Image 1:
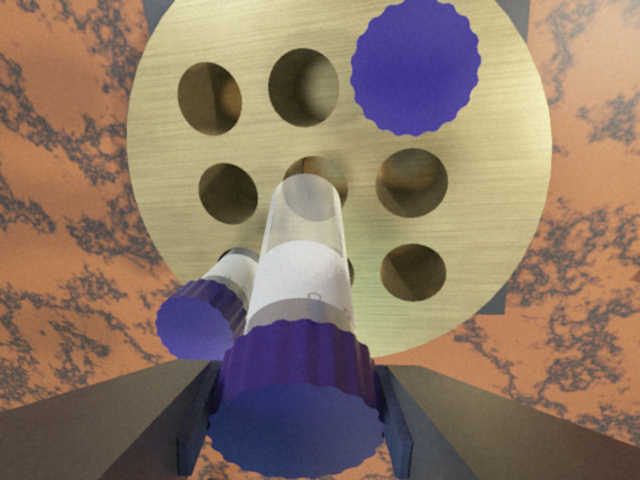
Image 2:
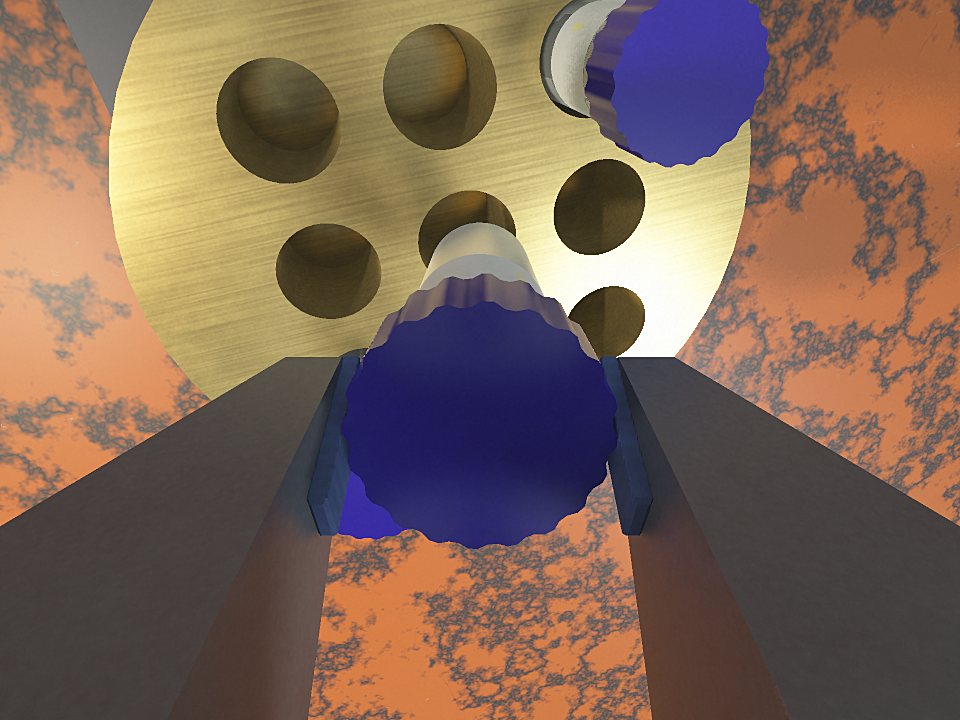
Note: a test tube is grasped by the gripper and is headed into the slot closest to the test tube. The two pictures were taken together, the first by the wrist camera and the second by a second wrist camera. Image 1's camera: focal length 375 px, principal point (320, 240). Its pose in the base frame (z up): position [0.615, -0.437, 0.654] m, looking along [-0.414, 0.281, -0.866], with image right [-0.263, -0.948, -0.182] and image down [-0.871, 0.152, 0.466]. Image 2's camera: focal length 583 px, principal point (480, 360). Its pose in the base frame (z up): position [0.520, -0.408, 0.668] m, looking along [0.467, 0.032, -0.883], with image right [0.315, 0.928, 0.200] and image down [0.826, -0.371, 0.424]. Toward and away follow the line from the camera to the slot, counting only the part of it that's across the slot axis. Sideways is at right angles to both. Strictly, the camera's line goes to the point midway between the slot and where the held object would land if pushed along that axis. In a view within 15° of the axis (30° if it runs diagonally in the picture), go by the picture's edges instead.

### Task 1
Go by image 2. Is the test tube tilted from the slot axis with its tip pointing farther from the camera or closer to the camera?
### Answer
Farther
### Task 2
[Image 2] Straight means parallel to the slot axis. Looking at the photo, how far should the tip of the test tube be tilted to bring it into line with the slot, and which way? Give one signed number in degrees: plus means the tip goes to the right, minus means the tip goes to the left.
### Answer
-6°
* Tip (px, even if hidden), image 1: (305, 204)
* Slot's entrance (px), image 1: (314, 189)
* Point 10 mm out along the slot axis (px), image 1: (309, 195)
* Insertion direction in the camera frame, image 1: [0.19, -0.37, 0.91]
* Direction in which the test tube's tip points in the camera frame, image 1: [-0.01, -0.56, 0.83]
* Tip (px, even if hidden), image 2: (480, 272)
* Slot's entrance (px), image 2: (468, 240)
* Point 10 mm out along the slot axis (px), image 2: (475, 253)
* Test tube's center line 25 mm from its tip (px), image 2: (480, 297)
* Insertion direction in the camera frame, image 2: [-0.22, -0.52, 0.83]
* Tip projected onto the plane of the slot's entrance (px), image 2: (462, 241)
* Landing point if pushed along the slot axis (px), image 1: (317, 189)
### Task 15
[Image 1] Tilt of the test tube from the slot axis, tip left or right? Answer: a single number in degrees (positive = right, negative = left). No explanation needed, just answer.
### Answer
-12
